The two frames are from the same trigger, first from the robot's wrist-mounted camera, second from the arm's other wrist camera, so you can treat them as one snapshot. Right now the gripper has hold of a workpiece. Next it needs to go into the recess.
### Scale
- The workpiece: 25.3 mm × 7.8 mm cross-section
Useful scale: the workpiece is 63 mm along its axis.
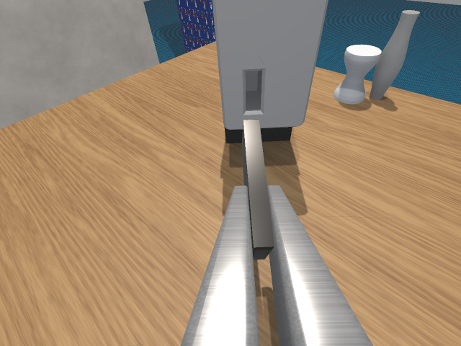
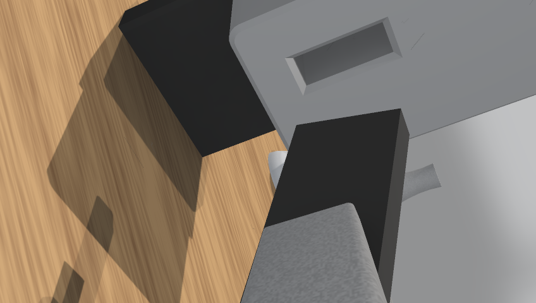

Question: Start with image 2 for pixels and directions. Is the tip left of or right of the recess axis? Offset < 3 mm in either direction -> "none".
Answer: none

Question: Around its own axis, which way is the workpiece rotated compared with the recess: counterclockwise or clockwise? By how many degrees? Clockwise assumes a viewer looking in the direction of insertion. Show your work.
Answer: Across its tip, its midline runs from (305, 134) to (402, 119)
Matched to the recess, that would run from (306, 135) to (401, 118)
So it's rolled about 2° clockwise
Answer: 2° clockwise

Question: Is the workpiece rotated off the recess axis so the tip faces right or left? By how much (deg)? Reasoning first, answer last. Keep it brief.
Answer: Tip at (352, 127)
20 mm back along its center line: (338, 188)
If it were straight, that would be at (363, 180)
The difference has a component of 25.5 px left
At about 4.78 px/mm, that's 25.5 / 4.78 = 5.3 mm
Its rear end leans asin(5.3 / 20) = 15° that way, so its tip points right
Answer: 15° right

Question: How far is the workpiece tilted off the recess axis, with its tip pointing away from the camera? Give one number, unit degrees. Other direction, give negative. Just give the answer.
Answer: -4

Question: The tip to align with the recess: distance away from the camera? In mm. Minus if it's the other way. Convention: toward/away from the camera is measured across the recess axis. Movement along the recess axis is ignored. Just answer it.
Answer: 5.1

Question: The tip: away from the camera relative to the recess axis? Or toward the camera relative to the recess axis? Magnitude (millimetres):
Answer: 5.1 mm toward
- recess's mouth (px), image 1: (253, 93)
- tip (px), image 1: (249, 134)
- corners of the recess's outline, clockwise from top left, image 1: (245, 72), (262, 71), (260, 111), (245, 112)
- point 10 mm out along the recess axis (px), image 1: (254, 101)
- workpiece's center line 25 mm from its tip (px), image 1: (253, 175)
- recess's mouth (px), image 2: (343, 57)
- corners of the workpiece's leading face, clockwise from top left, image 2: (301, 124), (398, 109), (405, 129), (310, 143)
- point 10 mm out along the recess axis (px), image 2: (347, 74)
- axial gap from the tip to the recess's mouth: 43.4 mm
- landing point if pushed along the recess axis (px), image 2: (335, 43)
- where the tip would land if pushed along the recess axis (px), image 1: (245, 94)

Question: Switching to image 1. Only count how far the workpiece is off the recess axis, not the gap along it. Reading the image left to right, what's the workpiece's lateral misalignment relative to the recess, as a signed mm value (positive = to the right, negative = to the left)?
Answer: -5.4 mm

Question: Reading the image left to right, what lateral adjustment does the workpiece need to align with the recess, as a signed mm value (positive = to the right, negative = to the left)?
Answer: +5.4 mm
